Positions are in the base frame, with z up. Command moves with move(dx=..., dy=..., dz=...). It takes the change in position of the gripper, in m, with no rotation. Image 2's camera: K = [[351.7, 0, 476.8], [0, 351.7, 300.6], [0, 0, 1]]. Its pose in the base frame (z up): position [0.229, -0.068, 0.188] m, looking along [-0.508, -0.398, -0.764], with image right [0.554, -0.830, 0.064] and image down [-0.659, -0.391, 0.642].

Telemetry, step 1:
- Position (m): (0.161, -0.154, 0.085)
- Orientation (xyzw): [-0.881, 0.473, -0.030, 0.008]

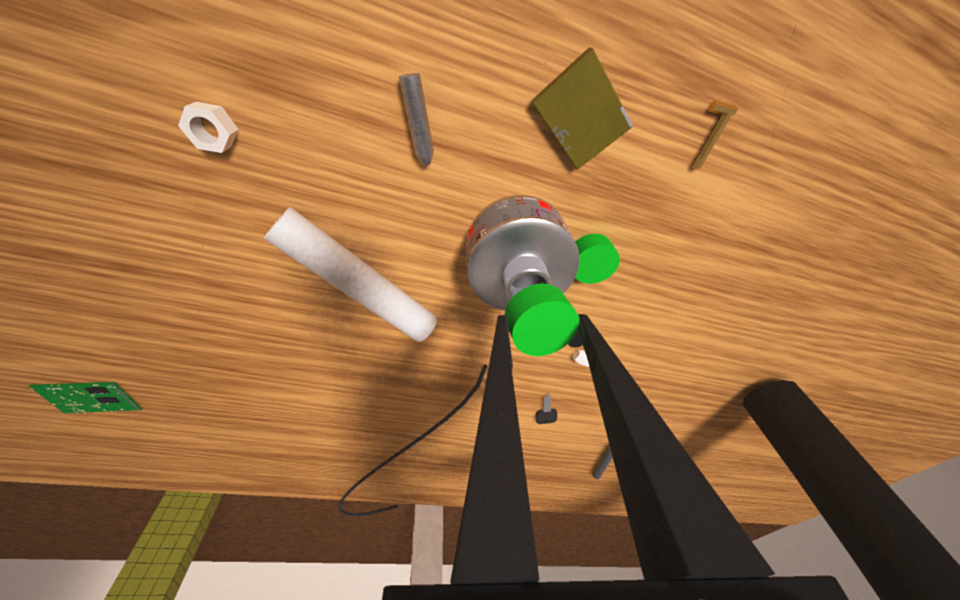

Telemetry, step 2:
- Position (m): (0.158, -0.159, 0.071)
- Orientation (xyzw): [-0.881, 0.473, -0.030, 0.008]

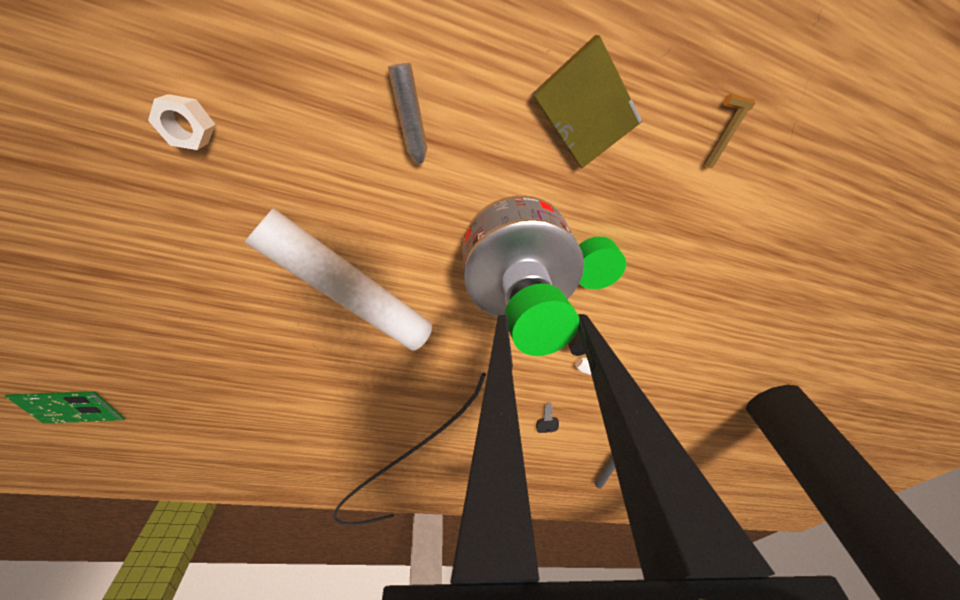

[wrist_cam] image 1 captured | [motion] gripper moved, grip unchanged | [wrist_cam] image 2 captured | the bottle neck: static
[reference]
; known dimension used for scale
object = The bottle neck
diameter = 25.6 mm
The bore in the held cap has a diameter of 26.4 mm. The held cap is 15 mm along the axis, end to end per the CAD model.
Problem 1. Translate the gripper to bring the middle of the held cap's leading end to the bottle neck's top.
move(dx=-0.003, dy=-0.002, dz=-0.015)
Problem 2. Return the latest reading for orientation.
[-0.881, 0.473, -0.030, 0.008]
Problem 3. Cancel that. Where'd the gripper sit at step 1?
(0.161, -0.154, 0.085)
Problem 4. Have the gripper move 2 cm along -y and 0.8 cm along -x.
move(dx=-0.008, dy=-0.020, dz=0.000)
